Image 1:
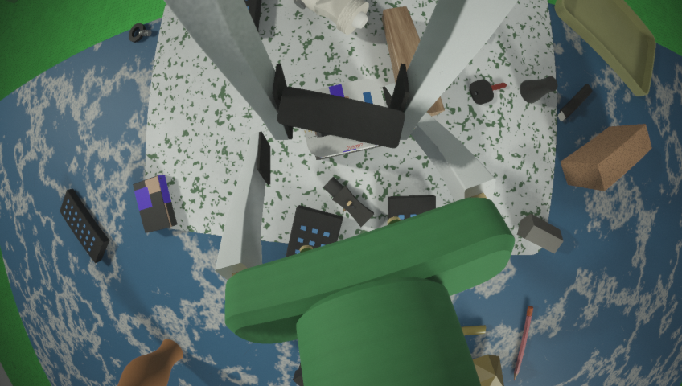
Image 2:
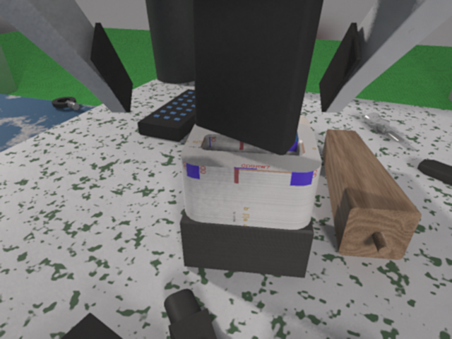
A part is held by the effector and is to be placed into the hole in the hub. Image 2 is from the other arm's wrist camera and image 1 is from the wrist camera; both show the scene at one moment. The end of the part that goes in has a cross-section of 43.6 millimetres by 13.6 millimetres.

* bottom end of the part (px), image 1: [341, 127]
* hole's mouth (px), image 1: [345, 120]
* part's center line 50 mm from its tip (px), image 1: [341, 123]
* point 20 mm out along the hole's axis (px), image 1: [344, 117]
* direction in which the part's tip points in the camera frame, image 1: [0.00, -0.19, 0.98]
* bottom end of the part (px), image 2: [243, 133]
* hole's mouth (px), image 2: [252, 144]
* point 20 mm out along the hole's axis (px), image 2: [254, 102]
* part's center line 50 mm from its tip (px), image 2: [253, 4]
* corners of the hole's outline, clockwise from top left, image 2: [207, 134], [300, 139], [303, 155], [201, 149]
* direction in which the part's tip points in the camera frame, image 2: [-0.04, 0.80, 0.60]
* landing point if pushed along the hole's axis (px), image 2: [242, 148]
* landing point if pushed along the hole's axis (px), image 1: [341, 128]
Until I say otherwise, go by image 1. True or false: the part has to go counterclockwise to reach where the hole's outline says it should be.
True.
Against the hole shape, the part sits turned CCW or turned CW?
CW
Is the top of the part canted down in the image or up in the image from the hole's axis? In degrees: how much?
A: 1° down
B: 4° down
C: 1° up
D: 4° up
B
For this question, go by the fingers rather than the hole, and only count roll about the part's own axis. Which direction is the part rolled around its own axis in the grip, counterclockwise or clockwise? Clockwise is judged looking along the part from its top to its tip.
clockwise
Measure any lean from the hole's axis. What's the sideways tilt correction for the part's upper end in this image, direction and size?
Left, 3°
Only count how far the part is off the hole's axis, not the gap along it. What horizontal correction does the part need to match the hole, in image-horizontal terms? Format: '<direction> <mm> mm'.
right 3.1 mm
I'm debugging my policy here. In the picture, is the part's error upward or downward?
Downward
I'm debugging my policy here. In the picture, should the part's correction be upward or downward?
Upward
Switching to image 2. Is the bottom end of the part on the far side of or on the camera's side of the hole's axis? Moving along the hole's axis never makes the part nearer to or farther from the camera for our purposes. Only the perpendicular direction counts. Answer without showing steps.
camera's side
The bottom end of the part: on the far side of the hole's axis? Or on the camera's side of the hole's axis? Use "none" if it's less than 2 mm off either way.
camera's side
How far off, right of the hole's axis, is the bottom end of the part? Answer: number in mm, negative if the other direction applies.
-4.3
